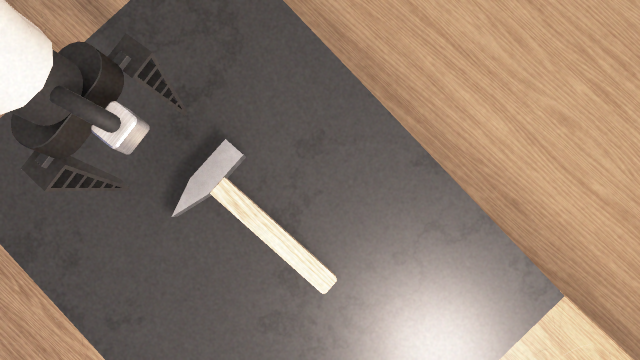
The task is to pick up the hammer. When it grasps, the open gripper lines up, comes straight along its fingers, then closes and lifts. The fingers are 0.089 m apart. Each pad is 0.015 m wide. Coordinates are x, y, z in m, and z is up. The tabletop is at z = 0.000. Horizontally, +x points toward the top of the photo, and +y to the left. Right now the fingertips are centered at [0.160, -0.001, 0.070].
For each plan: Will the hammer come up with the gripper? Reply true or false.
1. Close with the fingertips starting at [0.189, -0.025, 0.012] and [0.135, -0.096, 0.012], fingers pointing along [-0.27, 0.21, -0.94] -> true
